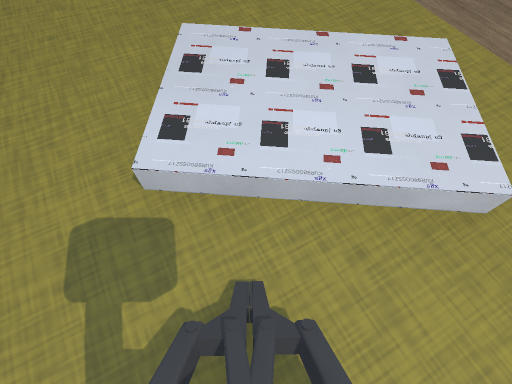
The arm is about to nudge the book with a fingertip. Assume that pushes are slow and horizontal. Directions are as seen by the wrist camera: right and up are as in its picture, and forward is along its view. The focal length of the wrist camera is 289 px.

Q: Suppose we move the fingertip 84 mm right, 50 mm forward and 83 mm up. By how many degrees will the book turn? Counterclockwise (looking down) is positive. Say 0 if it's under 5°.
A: 27

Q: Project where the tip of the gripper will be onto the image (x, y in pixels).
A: [384, 131]

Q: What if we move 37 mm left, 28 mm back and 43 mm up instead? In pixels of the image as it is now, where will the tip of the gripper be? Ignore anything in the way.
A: [145, 195]

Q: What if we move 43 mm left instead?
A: [155, 288]

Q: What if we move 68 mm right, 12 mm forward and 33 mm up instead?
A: [385, 215]

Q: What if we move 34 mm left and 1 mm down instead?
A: [174, 290]
